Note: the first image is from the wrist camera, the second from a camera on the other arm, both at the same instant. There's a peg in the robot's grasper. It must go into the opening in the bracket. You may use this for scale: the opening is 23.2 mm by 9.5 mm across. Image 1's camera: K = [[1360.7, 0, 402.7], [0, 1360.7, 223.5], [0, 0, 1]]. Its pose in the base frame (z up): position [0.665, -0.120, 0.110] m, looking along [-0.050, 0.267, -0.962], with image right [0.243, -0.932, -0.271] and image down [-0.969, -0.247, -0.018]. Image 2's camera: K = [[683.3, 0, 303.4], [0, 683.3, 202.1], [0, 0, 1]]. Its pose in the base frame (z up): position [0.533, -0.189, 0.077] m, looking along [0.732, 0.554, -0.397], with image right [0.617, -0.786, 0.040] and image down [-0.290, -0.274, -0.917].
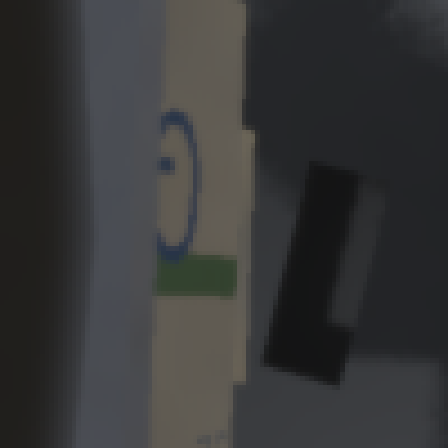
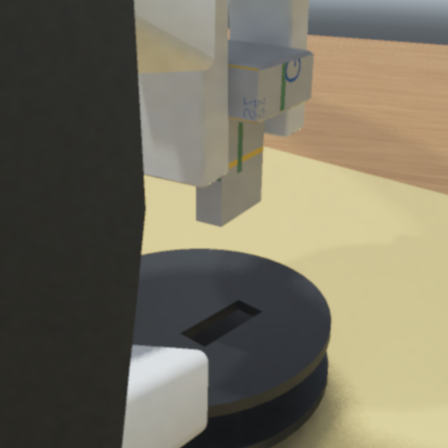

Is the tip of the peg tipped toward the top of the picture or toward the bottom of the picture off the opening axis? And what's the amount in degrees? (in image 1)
2° down
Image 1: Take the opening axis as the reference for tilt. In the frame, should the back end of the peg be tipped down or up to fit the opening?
down
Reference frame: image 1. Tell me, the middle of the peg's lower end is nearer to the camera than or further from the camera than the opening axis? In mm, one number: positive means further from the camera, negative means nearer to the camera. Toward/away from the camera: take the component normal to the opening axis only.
-1
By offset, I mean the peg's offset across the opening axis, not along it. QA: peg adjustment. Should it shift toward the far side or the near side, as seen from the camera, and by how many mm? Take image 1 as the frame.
Far side, 1 mm
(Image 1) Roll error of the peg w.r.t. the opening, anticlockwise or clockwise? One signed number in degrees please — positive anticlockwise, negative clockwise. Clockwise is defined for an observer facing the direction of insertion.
14
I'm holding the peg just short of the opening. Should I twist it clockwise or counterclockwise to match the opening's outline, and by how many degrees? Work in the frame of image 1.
Clockwise, 14 degrees.
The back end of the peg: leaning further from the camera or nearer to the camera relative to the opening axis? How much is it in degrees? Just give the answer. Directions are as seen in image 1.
0°
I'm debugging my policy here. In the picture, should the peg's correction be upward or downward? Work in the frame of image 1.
Downward
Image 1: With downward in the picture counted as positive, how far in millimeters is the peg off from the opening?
-2 mm
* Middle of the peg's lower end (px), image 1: [209, 255]
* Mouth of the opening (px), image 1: [324, 274]
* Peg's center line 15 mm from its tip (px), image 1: [128, 248]
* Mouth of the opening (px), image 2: [222, 322]
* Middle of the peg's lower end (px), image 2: [229, 210]
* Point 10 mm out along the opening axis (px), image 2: [222, 291]
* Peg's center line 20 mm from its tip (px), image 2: [231, 137]
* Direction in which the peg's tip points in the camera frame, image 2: [-0.06, 0.93, 0.36]
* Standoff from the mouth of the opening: 34 mm
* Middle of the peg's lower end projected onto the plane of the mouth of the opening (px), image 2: [230, 319]
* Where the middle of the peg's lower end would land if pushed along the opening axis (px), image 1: [335, 254]
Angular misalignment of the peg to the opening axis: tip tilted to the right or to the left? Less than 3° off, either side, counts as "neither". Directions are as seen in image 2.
neither
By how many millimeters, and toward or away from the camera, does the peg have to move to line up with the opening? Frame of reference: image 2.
1 mm toward the camera.
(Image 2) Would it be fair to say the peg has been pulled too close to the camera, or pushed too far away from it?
pushed
